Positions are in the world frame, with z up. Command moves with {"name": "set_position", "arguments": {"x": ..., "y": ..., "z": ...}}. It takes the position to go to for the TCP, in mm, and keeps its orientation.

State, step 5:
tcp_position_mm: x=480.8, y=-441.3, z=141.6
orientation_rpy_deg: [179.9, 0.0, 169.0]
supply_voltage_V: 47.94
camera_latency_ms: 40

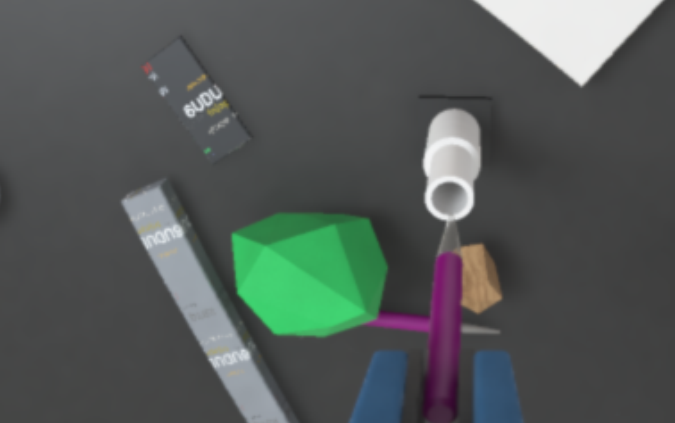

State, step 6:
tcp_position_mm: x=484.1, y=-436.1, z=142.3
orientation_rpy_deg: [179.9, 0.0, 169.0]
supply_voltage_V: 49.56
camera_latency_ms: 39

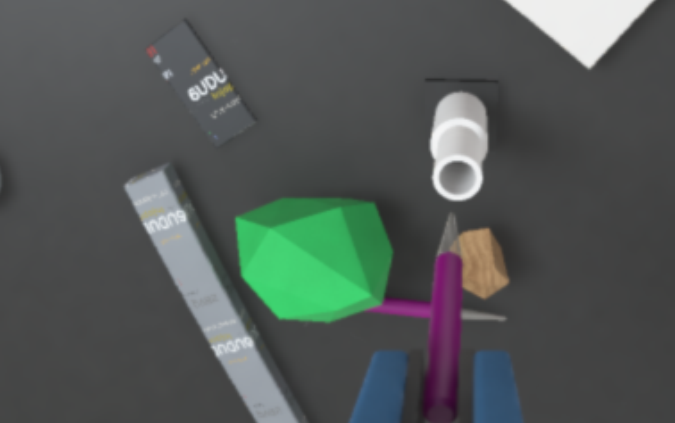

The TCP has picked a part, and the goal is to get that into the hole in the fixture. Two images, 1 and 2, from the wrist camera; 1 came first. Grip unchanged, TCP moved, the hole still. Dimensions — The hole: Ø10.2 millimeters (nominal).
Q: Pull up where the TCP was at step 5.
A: x=480.8, y=-441.3, z=141.6
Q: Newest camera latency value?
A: 39 ms
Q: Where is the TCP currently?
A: x=484.1, y=-436.1, z=142.3
